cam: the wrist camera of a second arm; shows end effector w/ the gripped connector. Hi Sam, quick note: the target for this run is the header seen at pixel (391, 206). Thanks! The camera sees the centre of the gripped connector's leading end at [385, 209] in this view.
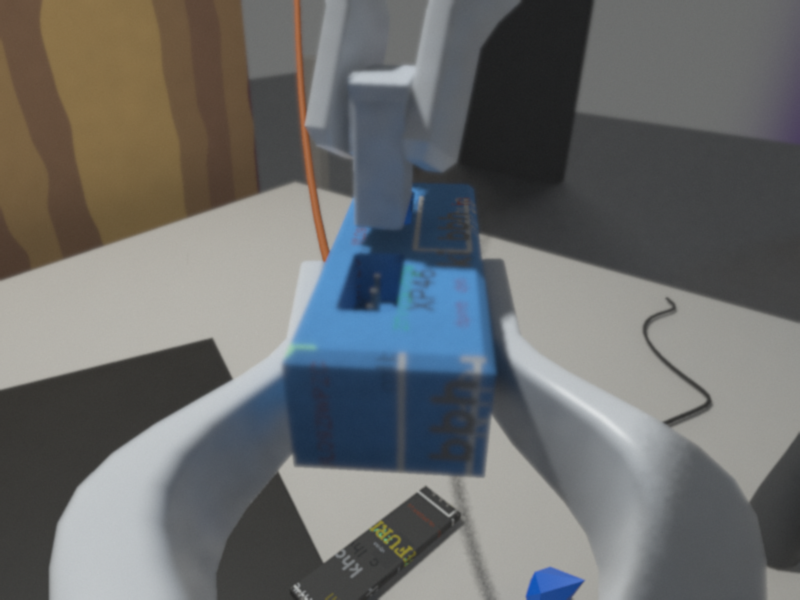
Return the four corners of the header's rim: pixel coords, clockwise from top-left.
[375, 190], [415, 191], [410, 224], [364, 223]

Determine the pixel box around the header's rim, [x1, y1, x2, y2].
[364, 190, 415, 224]

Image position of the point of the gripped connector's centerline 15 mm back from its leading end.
[386, 105]

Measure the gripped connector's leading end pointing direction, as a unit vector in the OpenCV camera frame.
[-0.02, 0.87, 0.49]

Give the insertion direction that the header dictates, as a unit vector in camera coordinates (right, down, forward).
[0.00, 0.87, 0.49]

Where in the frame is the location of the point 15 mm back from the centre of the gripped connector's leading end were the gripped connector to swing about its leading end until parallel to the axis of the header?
[384, 105]

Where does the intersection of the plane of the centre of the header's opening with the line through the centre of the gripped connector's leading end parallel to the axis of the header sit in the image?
[385, 232]

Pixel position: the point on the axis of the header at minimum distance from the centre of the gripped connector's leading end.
[391, 184]

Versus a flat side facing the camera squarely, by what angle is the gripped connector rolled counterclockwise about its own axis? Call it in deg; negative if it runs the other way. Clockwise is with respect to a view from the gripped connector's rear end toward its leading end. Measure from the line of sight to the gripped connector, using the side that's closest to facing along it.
-7

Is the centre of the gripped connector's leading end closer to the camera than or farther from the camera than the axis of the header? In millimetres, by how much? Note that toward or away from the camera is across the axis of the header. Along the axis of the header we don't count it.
closer, 11.7 mm

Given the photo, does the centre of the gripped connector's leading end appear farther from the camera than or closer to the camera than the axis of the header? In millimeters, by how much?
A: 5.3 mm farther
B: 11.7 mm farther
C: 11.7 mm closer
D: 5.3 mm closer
C

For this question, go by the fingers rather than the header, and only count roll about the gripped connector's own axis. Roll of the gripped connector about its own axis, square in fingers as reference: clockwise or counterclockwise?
counterclockwise

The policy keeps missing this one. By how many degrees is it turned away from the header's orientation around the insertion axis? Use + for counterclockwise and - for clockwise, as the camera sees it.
-2°

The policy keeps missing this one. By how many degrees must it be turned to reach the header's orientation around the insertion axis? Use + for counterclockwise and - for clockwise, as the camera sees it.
2°

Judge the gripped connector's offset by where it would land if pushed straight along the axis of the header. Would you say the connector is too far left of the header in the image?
Yes

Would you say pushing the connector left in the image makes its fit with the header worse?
Yes
